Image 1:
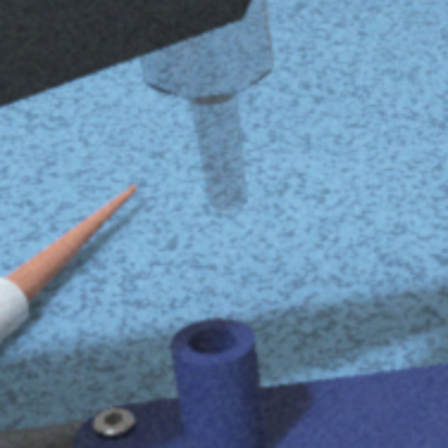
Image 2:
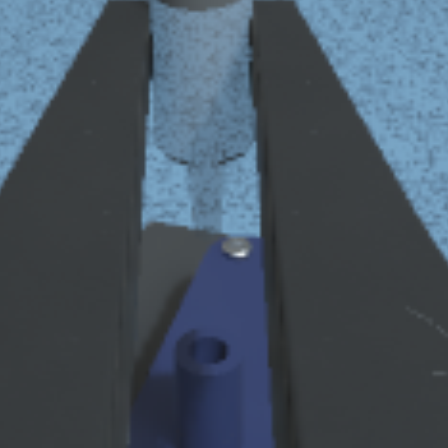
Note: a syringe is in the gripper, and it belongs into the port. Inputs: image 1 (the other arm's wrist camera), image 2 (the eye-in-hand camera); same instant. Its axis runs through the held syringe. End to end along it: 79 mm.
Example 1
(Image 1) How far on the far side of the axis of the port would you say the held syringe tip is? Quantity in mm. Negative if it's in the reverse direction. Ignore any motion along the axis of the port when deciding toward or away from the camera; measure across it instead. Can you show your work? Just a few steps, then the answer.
Image 1: leading end at (229, 202), port at (212, 341)
Image 2: leading end at (207, 231), port at (208, 350)
Let g be the gap along the axis, d the offset away from image 1's camera, and s the offset to the right in image 1
s ≈ 4.1 mm
In image 1 it looks 15.7 mm out along the axis: 0.84 g + 0.54 d - 0.01 s = 15.7
In image 2 it looks -0.2 mm across the axis (right is positive): -0.96 d + 0.29 s = -0.2
Solving: g = 17.8 mm, d = 1.4 mm
Final answer: +1.4
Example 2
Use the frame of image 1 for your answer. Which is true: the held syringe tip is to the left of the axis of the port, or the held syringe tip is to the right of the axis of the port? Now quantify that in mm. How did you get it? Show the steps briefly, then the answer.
Leading end at (229, 202), port at (212, 341)
Gap along the axis ≈ 17.8 mm
Pushed straight in, it lands at (245, 330)
Its miss has a component of 33.7 px to the right
Scale that way ≈ 8.2 px/mm
Offset = 33.7 / 8.2 = 4.1 mm
Final answer: 4.1 mm right
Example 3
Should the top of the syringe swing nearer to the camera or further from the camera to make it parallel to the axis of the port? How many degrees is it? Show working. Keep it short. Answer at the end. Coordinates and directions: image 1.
Leading end at (229, 202)
10 mm back along its center line: (216, 122)
If it were straight, that would be at (219, 122)
The difference has a component of 0.9 px further from the camera
At about 3.89 px/mm, that's 0.9 / 3.89 = 0.2 mm
Its top leans asin(0.2 / 10) = 1° that way, so its leading end points nearer to the camera
Final answer: 1° nearer
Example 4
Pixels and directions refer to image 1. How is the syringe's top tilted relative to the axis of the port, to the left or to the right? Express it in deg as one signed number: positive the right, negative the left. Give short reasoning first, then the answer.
Leading end at (229, 202)
10 mm back along its center line: (216, 122)
If it were straight, that would be at (219, 122)
The difference has a component of 2.3 px to the left
At about 8.99 px/mm, that's 2.3 / 8.99 = 0.3 mm
Its top leans asin(0.3 / 10) = 2° that way, so its leading end points to the right
Final answer: -2
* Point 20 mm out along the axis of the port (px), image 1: (191, 195)
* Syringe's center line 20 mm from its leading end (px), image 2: (203, 115)
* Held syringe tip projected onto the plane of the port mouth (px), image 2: (207, 330)
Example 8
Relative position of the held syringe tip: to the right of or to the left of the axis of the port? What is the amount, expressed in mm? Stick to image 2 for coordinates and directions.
0.2 mm left
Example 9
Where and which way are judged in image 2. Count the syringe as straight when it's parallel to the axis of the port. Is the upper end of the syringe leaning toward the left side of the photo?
Yes
